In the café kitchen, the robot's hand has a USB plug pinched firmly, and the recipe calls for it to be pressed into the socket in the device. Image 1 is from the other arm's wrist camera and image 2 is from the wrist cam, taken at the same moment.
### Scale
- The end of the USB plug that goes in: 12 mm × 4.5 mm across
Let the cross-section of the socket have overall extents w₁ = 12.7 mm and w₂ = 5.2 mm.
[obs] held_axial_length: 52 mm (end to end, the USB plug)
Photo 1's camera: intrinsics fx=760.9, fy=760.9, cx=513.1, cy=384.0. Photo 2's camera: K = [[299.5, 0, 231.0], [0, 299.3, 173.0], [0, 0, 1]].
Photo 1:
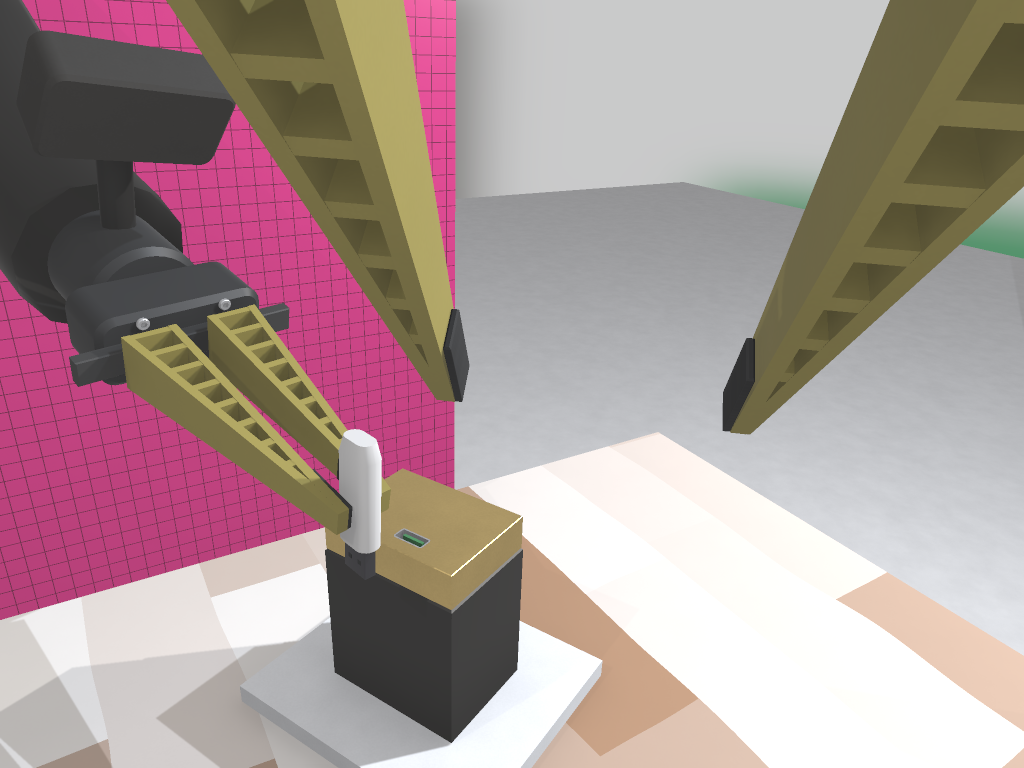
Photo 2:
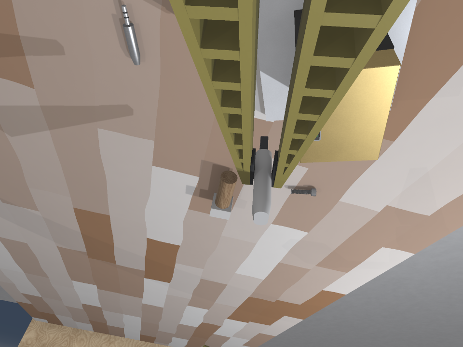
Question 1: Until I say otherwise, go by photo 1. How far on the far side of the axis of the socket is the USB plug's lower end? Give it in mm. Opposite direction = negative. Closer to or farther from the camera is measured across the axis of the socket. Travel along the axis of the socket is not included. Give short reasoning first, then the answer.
Photo 1: tip at (360, 569), socket at (411, 538)
Photo 2: tip at (263, 143), socket at (315, 131)
Let g be the gap along the axis, d the offset away from photo 1's camera, and s the offset to the right in photo 1
s ≈ -19.1 mm
In photo 1 it looks -9.8 mm out along the axis: 0.82 g + 0.58 d + 0.02 s = -9.8
In photo 2 it looks 3.0 mm out along the axis: 0.65 g - 0.47 d + 0.59 s = 3.0
Solving: g = 5.0 mm, d = -23.4 mm
=> -23.4

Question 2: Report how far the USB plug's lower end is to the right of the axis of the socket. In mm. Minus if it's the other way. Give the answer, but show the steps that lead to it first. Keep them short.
Tip at (360, 569), socket at (411, 538)
Gap along the axis ≈ 5.0 mm
Pushed straight in, it lands at (360, 581)
Its miss has a component of 52.8 px left
Scale that way ≈ 2.77 px/mm
Offset = 52.8 / 2.77 = 19.1 mm
=> -19.1

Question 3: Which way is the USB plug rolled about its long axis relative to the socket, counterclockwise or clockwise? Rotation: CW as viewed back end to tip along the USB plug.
Clockwise

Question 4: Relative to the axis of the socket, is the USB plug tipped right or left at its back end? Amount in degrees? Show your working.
Tip at (360, 569)
50 mm back along its center line: (360, 443)
If it were straight, that would be at (352, 442)
The difference has a component of 7.4 px right
At about 3.18 px/mm, that's 7.4 / 3.18 = 2.3 mm
Its back end leans asin(2.3 / 50) = 3° that way, so its tip points left
=> Right, 3°

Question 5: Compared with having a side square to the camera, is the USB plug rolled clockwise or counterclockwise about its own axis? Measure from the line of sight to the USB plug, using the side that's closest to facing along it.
Counterclockwise

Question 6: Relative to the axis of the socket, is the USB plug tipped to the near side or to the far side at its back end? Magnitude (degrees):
Near side, 1°
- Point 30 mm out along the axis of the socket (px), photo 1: (410, 470)
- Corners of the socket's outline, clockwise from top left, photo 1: (394, 535), (403, 529), (429, 540), (420, 547)
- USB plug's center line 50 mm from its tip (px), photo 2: (261, 214)
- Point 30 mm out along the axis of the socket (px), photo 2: (318, 169)
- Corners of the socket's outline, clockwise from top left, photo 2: (310, 123), (320, 123), (319, 139), (310, 140)
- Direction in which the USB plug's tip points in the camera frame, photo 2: [0.09, -0.78, 0.62]
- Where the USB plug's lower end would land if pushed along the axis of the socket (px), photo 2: (264, 137)

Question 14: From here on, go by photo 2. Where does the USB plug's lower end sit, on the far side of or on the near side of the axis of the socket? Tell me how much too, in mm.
Far side, 3.4 mm
